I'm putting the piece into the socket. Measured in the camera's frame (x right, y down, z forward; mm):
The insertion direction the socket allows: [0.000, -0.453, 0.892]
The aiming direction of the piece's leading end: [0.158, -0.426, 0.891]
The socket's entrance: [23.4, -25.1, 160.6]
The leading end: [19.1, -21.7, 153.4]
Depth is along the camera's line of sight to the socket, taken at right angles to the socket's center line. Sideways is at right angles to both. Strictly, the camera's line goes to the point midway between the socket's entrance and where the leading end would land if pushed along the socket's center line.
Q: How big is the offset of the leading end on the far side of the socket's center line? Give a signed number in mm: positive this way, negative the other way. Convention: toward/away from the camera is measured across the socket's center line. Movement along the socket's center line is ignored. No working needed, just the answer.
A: -1.9
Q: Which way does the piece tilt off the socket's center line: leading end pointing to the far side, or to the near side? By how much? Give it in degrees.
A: 5° to the far side
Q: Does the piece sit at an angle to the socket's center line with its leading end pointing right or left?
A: Right
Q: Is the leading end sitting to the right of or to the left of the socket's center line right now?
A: Left
